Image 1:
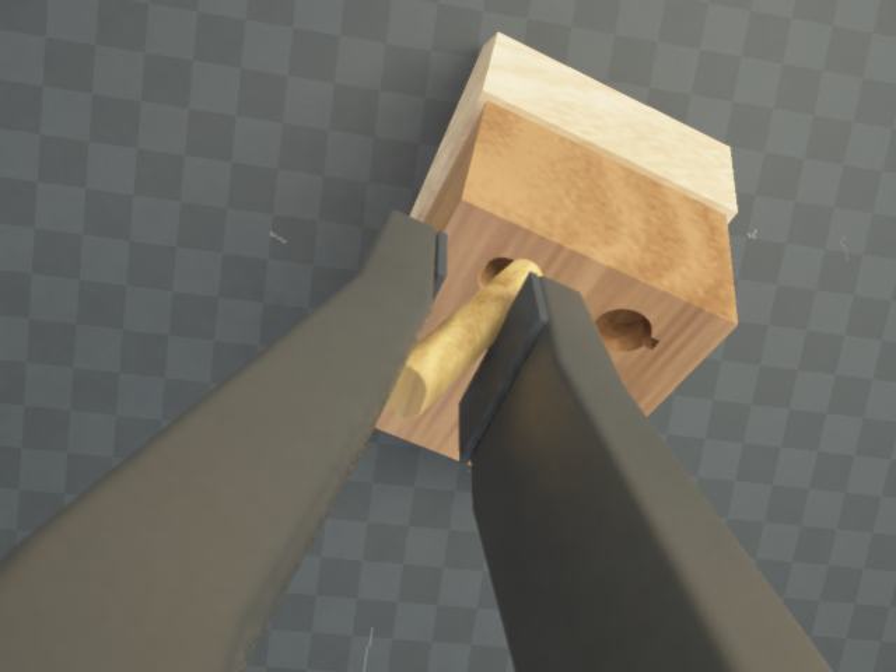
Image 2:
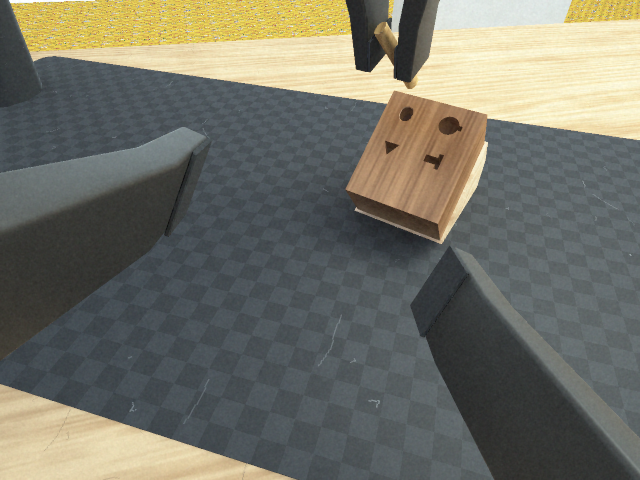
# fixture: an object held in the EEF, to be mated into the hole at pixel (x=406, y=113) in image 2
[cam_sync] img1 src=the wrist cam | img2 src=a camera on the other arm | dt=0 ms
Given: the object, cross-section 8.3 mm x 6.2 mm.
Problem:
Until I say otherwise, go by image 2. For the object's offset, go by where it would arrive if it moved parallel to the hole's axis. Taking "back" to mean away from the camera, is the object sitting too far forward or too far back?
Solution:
too far back

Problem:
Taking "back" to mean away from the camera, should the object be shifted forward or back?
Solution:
forward

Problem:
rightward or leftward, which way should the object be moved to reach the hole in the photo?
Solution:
leftward

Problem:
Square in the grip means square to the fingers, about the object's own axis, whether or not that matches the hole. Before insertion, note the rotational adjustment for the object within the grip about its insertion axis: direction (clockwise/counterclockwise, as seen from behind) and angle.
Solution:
Clockwise, 10°

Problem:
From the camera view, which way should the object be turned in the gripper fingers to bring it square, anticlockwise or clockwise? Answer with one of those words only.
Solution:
clockwise

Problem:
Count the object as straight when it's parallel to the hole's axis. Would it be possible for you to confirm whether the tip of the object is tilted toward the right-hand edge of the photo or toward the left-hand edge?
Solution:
It is tilted toward the right-hand edge.

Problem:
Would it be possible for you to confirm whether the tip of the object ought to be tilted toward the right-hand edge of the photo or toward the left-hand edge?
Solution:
It ought to be tilted toward the left-hand edge.

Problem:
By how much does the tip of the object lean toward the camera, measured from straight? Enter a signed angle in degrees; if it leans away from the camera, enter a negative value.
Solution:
18°

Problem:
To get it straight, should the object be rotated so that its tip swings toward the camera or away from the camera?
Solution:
Away from the camera

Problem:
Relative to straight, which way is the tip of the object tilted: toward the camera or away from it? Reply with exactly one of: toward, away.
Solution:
toward

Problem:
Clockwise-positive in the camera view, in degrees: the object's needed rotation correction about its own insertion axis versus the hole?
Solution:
11°

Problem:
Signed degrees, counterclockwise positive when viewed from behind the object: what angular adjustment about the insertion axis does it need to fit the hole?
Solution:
-11

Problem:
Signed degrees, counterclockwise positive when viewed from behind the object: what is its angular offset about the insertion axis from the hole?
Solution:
+11
